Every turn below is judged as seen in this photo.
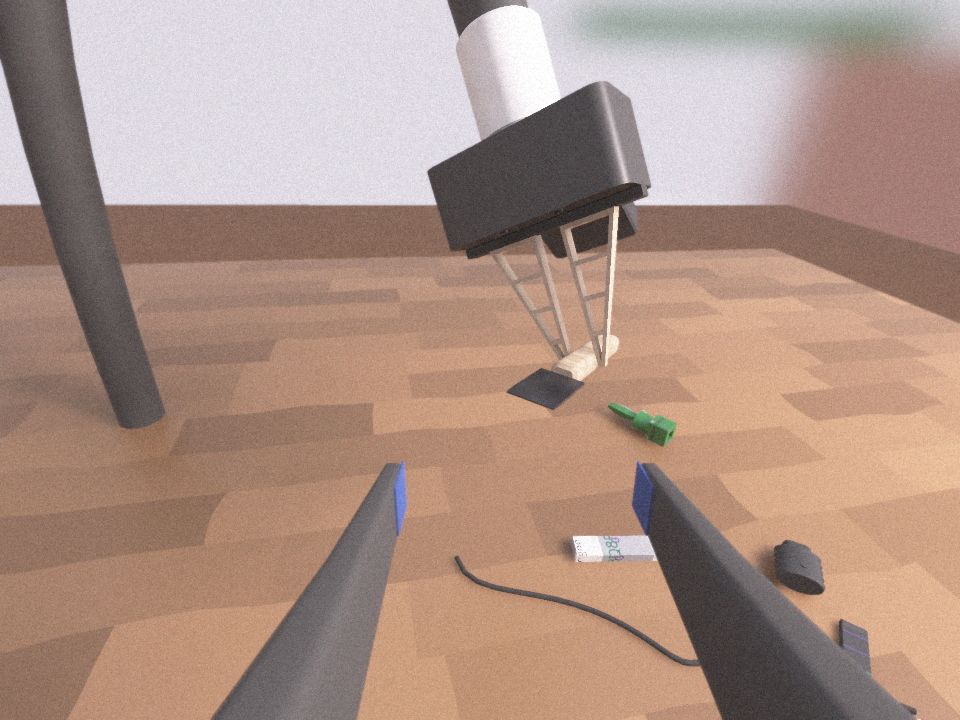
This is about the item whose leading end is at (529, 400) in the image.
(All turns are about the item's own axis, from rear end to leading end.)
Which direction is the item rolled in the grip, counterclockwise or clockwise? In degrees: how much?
Clockwise, 28.1 degrees
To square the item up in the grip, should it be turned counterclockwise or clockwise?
Counterclockwise
